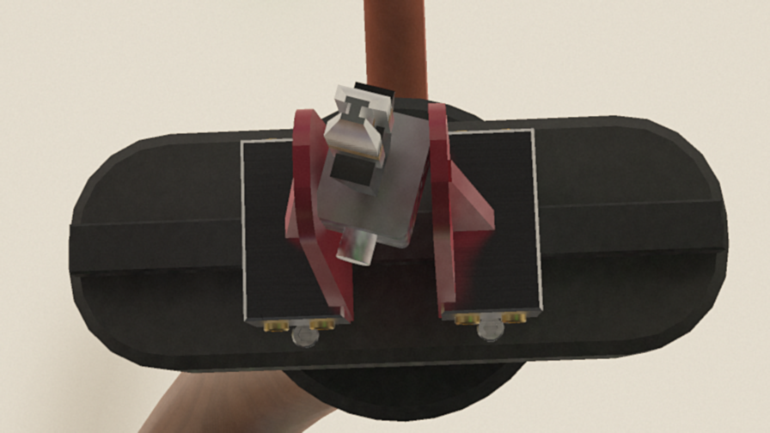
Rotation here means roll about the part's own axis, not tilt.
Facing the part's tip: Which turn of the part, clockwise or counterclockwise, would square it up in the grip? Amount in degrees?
17° counterclockwise

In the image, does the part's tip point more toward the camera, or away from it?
Toward

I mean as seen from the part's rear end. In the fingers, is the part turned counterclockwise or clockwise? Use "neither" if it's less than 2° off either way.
Counterclockwise
